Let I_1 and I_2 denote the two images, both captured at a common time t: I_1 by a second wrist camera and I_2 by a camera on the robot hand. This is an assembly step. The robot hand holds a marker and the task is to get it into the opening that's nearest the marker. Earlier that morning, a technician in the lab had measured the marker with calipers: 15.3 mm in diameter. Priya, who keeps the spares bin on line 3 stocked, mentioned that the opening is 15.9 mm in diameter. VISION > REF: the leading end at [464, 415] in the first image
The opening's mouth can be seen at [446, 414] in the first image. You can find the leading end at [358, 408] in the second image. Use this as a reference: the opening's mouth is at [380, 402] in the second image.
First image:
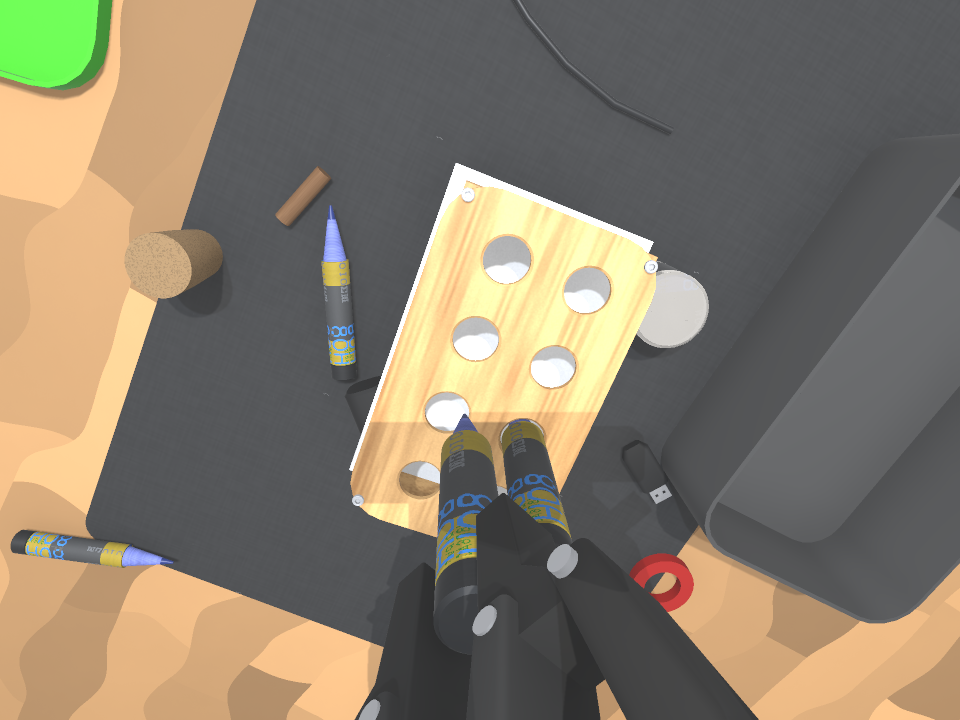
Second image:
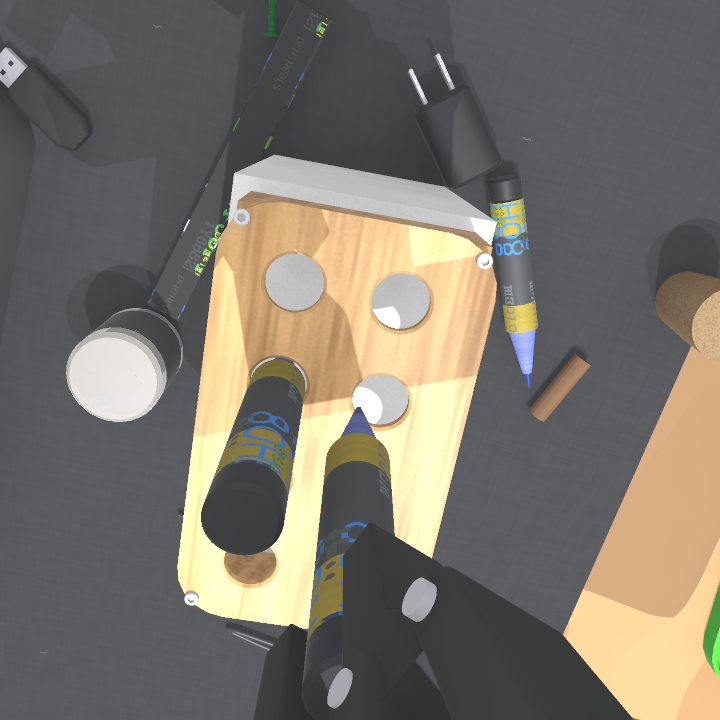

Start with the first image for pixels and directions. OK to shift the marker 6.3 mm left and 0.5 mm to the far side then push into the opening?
Not yet. Swing the marker's back end 2° to the far side, pivoting on its leading end. Then make that move, and push it straight in.
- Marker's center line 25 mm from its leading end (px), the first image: [466, 445]
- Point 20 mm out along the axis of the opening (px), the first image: [444, 439]
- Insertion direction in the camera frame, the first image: [-0.02, -0.31, 0.95]
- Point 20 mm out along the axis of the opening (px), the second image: [384, 431]
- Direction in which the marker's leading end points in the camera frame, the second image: [0.01, -0.35, 0.94]
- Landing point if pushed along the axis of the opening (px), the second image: [358, 406]
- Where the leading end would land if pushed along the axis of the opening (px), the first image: [464, 413]
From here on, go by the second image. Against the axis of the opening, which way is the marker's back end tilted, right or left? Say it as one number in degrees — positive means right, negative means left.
-1
